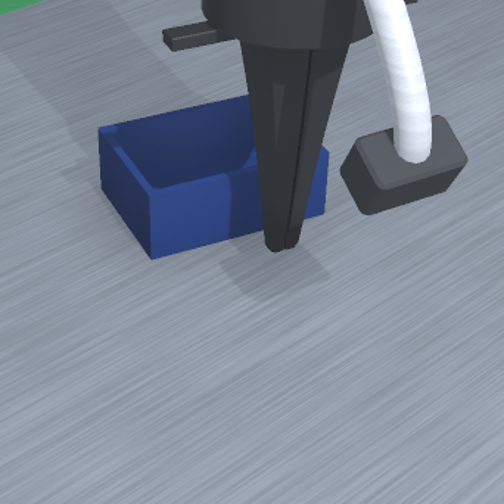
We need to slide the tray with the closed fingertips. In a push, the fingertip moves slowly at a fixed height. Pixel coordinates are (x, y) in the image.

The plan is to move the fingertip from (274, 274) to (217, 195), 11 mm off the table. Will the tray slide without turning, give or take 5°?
Yes
